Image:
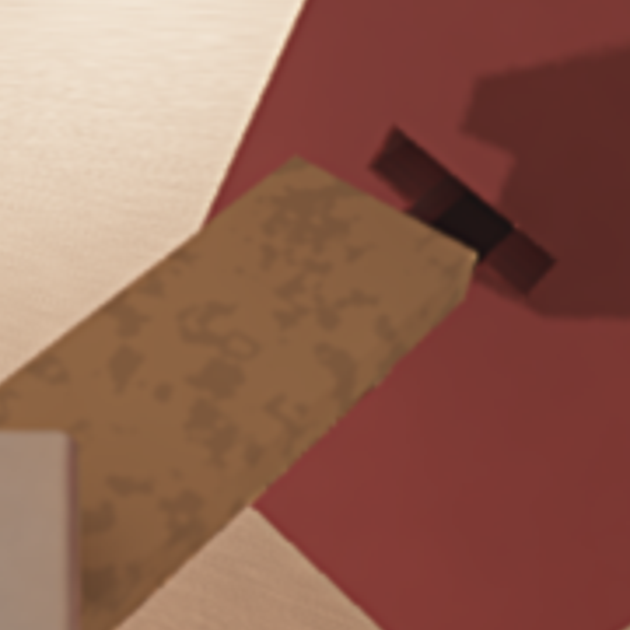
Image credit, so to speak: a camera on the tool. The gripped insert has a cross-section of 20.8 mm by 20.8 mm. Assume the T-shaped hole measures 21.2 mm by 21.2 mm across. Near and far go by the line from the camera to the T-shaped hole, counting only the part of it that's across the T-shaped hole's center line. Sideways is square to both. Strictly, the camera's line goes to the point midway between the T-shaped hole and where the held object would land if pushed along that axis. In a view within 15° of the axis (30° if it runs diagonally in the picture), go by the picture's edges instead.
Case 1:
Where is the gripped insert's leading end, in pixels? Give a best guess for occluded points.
(374, 275)
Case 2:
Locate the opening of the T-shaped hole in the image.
(427, 258)
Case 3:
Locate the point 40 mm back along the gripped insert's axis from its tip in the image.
(102, 514)
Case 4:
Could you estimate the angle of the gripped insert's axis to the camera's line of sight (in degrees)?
50°
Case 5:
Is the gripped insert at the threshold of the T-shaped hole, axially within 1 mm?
No
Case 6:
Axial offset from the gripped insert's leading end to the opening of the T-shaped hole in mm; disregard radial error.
10 mm
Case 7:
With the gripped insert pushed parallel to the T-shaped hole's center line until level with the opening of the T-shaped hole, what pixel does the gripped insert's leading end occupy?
(428, 229)
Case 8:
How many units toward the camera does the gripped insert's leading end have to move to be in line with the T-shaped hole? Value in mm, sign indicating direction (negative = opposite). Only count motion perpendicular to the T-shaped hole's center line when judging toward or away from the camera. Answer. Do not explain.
-3
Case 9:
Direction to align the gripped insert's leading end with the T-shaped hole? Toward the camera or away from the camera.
Away
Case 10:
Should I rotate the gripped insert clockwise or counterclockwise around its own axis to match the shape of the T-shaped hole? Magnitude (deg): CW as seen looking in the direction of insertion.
Clockwise, 17°
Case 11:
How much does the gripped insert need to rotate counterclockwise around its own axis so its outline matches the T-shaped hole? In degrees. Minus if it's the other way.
-17
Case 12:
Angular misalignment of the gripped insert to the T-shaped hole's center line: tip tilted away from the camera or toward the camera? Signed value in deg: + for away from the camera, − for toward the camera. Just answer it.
-4
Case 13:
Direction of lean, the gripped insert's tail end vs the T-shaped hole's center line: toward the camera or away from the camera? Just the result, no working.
Away
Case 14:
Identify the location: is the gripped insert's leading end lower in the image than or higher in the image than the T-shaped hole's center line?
Higher
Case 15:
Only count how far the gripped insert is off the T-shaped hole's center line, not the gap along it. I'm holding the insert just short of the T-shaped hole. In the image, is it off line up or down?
up
